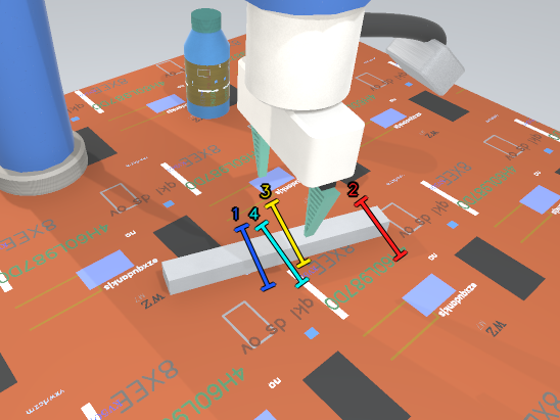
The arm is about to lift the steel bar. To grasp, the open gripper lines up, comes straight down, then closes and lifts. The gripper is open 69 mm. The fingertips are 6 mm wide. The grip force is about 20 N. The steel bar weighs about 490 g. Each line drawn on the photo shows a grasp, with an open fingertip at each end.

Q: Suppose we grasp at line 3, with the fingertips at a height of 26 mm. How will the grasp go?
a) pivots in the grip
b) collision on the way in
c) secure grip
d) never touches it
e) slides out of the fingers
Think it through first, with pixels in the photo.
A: Open fingertips: (271, 203) and (303, 263)
Way in: clear.
Between the pads: nothing. They close 10 mm short of it.
Answer: d
